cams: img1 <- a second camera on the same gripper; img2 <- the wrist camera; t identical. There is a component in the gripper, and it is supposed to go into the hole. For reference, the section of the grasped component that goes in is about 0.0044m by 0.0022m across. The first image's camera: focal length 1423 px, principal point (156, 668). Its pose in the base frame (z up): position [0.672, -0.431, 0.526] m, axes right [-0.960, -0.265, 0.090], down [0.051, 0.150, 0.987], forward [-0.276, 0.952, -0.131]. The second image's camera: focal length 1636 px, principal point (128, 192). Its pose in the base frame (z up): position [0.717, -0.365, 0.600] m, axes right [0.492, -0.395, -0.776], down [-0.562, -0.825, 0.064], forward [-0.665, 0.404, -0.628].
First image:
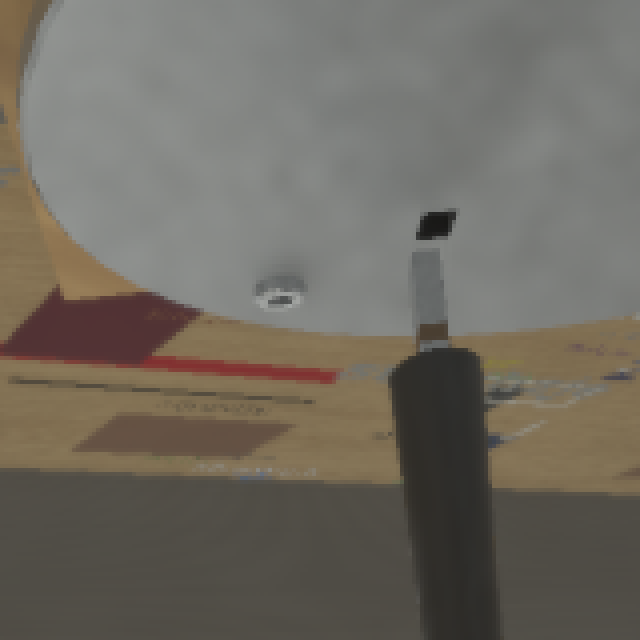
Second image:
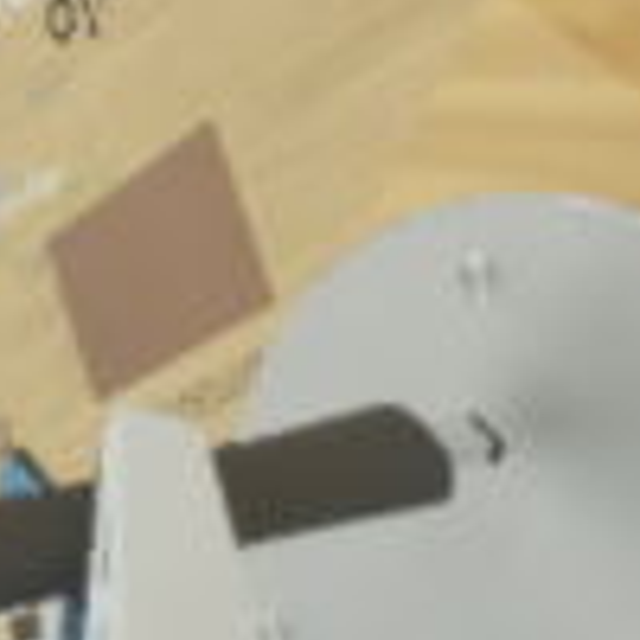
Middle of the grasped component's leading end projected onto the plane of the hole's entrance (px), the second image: (494, 432)

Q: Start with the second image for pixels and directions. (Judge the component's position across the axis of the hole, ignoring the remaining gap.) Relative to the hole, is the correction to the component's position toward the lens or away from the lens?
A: Away from the lens

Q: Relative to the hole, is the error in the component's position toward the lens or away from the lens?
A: Toward the lens

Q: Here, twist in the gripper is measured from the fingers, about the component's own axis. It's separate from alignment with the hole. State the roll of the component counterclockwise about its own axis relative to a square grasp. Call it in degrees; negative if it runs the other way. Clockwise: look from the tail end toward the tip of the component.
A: 2
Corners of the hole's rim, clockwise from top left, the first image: (422, 213), (458, 209), (449, 237), (414, 241)
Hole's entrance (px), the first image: (435, 225)
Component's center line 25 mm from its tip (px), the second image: (283, 484)
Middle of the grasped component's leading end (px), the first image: (423, 261)
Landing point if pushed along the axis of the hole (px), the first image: (418, 224)
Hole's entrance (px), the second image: (483, 438)

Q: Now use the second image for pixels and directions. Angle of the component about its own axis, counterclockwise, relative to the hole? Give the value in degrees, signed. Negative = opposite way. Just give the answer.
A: 2
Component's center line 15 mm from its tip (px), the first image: (442, 445)
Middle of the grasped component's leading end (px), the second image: (473, 437)
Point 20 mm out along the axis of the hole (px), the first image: (465, 471)
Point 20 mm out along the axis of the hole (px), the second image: (335, 475)
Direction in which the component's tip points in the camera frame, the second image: [0.76, -0.06, 0.65]
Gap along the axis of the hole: 3 mm

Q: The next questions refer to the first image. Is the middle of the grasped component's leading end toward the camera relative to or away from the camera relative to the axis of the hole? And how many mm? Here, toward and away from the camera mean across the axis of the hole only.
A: 1 mm toward
